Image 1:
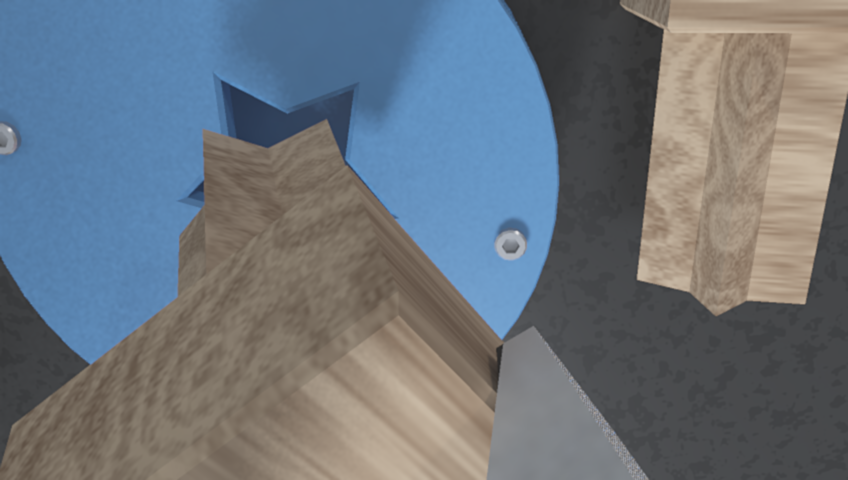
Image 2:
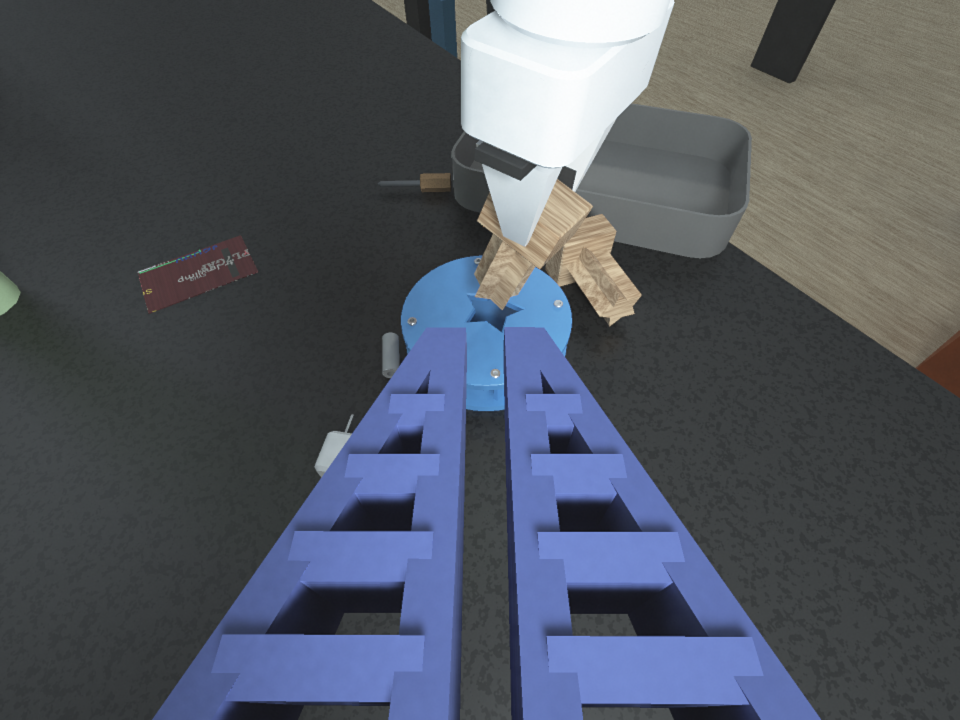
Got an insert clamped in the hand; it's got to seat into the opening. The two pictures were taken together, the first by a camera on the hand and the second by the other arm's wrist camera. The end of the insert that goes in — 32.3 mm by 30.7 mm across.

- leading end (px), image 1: (272, 198)
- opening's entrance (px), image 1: (286, 174)
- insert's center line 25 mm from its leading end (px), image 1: (287, 275)
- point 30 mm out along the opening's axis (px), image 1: (243, 230)
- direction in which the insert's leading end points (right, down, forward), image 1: [-0.25, -0.49, 0.83]
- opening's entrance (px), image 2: (492, 307)
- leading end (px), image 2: (494, 289)
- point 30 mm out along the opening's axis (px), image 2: (492, 276)
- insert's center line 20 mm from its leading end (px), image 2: (505, 269)
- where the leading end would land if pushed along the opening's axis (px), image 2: (493, 306)
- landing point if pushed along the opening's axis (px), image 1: (293, 171)
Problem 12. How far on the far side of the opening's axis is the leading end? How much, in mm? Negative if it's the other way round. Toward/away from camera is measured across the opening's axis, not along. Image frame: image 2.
+1.2
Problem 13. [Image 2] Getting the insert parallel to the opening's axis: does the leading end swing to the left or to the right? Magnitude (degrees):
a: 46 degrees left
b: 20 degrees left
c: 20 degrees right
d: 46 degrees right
c
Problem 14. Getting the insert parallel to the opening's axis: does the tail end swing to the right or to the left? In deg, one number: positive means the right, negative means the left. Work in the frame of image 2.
-20
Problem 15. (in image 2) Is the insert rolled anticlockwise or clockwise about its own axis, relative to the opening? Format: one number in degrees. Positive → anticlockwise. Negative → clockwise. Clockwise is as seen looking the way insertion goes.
+3
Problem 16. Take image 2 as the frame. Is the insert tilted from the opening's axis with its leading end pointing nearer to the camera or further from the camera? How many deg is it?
1 degree further
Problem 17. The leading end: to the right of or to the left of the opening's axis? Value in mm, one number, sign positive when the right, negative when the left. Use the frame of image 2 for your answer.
+1.0
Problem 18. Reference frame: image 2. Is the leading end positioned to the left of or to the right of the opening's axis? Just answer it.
right
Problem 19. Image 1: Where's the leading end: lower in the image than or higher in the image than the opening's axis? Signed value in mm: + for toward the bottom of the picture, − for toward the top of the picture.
-0.7
